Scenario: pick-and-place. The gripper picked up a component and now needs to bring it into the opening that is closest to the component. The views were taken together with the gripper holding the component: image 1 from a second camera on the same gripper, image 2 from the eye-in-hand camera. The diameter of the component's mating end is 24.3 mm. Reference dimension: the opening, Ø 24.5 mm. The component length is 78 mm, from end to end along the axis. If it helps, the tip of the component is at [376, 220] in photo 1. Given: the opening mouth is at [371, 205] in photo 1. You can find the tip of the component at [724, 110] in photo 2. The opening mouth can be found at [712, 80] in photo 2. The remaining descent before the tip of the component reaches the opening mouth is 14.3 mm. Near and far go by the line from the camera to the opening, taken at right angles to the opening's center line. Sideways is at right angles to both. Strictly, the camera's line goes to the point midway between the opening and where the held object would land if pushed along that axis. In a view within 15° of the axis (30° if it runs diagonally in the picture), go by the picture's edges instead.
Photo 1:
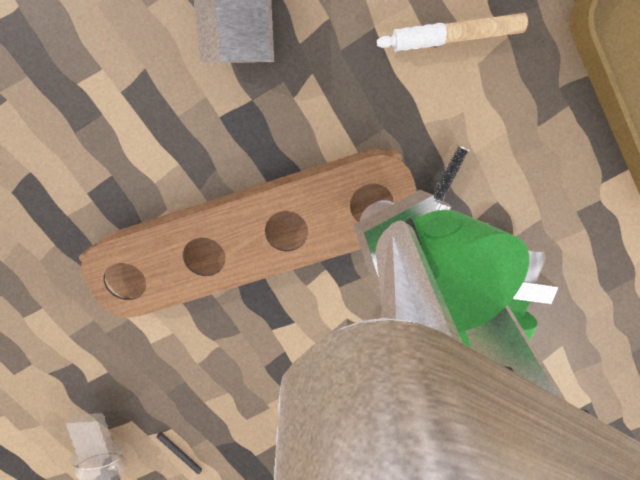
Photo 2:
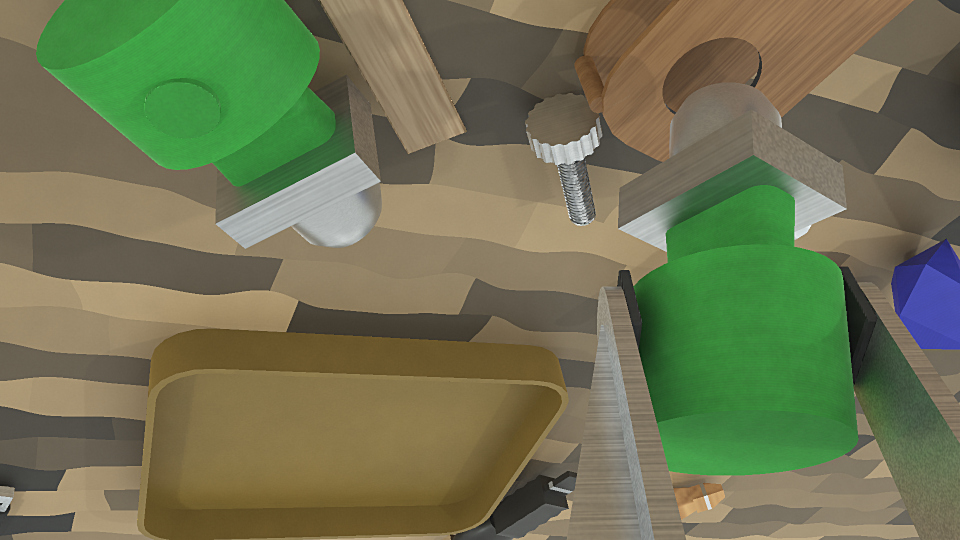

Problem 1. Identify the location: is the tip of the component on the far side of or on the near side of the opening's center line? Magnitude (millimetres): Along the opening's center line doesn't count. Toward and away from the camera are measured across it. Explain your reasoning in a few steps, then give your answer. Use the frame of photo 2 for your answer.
Photo 2: tip at [724, 110], opening at [712, 80]
Photo 1: tip at [376, 220], opening at [371, 205]
Let g be the gap along the axis, d the offset away from photo 2's camera, and s the offset to the right in photo 2
s ≈ -0.7 mm
In photo 2 it looks 7.3 mm out along the axis: 0.71 g + 0.71 d = 7.3
In photo 1 it looks 8.3 mm out along the axis: 0.33 g - 0.8 d - 0.49 s = 8.3
Solving: g = 14.3 mm, d = -4.0 mm
=> near side, 4.0 mm
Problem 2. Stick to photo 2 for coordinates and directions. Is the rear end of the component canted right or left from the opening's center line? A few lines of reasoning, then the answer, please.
Tip at [724, 110]
50 mm back along its center line: [729, 309]
If it were straight, that would be at [813, 279]
The difference has a component of 89.1 px left
At about 5.29 px/mm, that's 89.1 / 5.29 = 16.8 mm
Its rear end leans asin(16.8 / 50) = 20° that way, so its tip points right
=> left
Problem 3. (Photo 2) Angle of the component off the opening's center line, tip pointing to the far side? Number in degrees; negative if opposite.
-2
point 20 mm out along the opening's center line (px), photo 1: [377, 216]
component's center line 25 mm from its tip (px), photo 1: [401, 236]
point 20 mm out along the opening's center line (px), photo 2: [741, 135]
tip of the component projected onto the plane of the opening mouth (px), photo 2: [703, 71]
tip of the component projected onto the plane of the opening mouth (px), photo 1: [372, 211]
